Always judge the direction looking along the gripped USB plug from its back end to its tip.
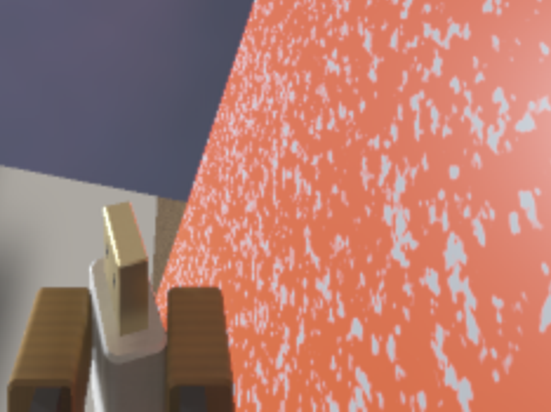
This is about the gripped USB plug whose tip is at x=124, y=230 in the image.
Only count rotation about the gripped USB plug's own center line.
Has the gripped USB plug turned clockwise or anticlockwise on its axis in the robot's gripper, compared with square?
clockwise
